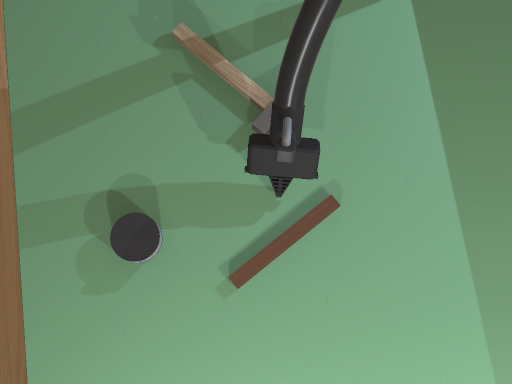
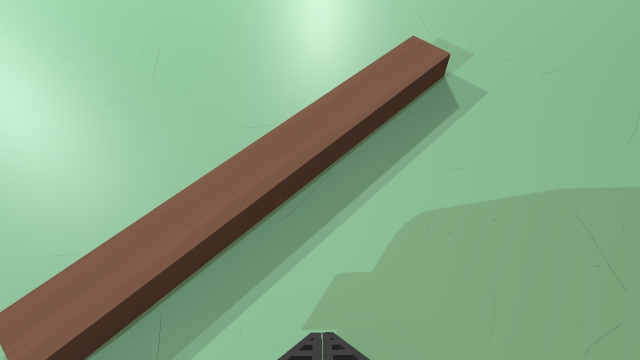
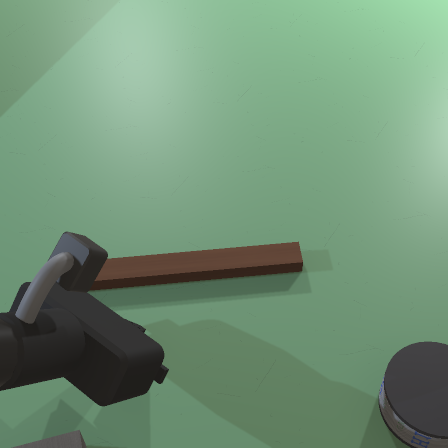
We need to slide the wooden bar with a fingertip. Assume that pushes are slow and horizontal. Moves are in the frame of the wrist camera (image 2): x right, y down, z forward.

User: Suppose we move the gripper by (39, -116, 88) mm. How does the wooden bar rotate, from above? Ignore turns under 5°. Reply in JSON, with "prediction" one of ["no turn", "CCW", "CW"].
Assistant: {"prediction": "CCW"}

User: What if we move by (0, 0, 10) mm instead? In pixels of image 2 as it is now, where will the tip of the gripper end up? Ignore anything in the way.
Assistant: (321, 330)

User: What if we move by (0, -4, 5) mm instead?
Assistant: (322, 322)
